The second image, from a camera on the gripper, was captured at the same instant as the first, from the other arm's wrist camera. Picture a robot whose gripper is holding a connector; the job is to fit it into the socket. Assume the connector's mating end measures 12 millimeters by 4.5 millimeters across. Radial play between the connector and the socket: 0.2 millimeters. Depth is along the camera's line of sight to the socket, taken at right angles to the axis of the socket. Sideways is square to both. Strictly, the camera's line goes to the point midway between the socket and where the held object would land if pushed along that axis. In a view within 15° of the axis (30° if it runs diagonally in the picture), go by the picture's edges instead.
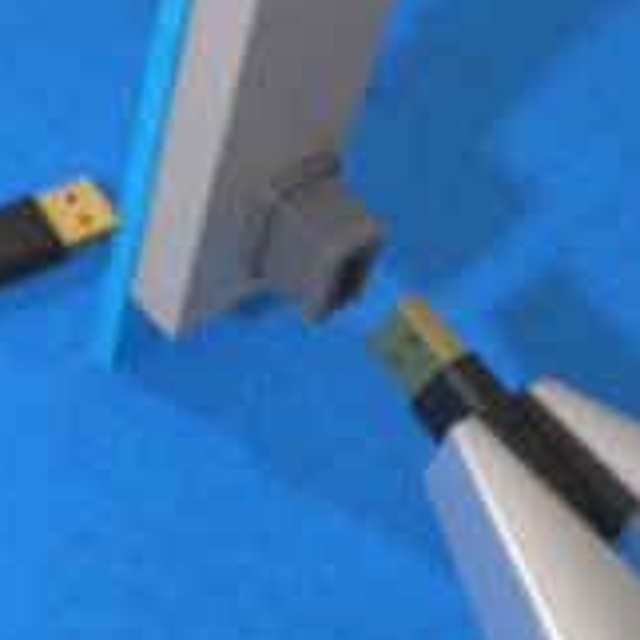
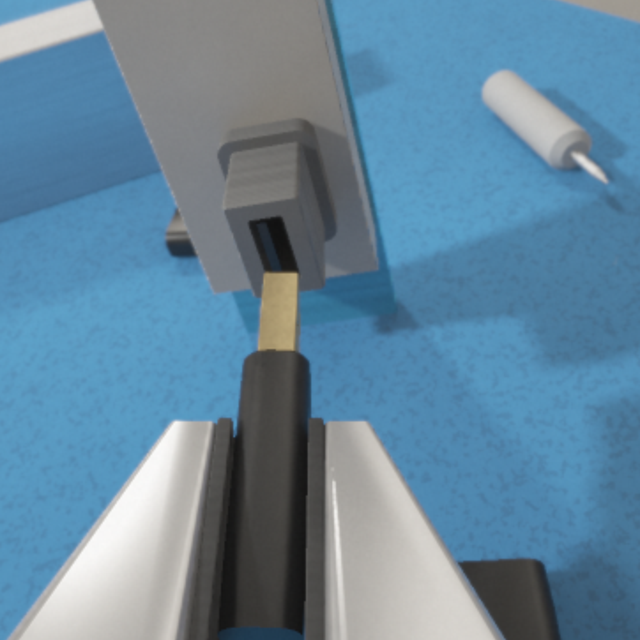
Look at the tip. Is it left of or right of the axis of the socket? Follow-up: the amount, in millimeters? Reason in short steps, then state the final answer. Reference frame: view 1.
Tip at [391, 317], socket at [350, 278]
Gap along the axis ≈ 8.4 mm
Pushed straight in, it lands at [354, 280]
Its miss has a component of 2.2 px right
Scale that way ≈ 6.48 px/mm
Offset = 2.2 / 6.48 = 0.3 mm
Answer: Right, 0.3 mm

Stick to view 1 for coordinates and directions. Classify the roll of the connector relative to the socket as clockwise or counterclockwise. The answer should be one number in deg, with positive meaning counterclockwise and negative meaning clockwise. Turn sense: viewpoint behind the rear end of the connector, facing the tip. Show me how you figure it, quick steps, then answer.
Across its tip, its midline runs from [381, 321] to [401, 312]
Matched to the socket, that would run from [380, 323] to [402, 310]
So it's rolled about 12° clockwise
Answer: -12

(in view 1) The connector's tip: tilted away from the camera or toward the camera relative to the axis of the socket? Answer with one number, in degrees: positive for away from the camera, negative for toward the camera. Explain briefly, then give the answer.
Tip at [391, 317]
10 mm back along its center line: [432, 367]
If it were straight, that would be at [436, 362]
The difference has a component of 1.7 px away from the camera
At about 1.92 px/mm, that's 1.7 / 1.92 = 0.9 mm
Its rear end leans asin(0.9 / 10) = 5° that way, so its tip points toward the camera
Answer: -5

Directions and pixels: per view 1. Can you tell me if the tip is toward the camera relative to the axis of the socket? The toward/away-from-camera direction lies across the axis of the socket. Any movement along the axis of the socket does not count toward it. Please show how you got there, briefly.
View 1: tip at [391, 317], socket at [350, 278]
View 2: tip at [283, 298], socket at [275, 250]
Let g be the gap along the axis, d the offset away from view 1's camera, and s the offset to the right in view 1
s ≈ 0.3 mm
In view 1 it looks 8.5 mm out along the axis: 0.94 g + 0.33 d = 8.5
In view 2 it looks 1.5 mm across the axis (right is positive): 0.77 d + 0.64 s = 1.5
Solving: g = 8.4 mm, d = 1.7 mm
Answer: No

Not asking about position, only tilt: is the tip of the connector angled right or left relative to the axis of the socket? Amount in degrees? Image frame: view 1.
Right, 6°

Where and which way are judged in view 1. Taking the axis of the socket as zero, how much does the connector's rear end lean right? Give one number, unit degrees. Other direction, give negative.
-6

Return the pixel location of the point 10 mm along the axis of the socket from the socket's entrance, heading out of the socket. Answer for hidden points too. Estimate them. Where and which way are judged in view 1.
[394, 323]

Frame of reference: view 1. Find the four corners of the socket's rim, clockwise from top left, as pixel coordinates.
[346, 262], [370, 248], [353, 294], [330, 309]

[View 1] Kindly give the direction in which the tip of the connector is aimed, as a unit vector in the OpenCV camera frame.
[-0.51, -0.76, 0.40]

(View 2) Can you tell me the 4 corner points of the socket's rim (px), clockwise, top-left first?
[246, 221], [282, 215], [301, 279], [268, 283]

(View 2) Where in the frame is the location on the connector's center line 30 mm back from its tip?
[269, 532]

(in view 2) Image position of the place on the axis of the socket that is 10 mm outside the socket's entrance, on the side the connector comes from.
[271, 302]

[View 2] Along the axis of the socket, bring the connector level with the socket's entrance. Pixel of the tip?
[285, 255]

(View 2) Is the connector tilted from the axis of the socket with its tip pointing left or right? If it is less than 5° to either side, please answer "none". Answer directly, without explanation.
none
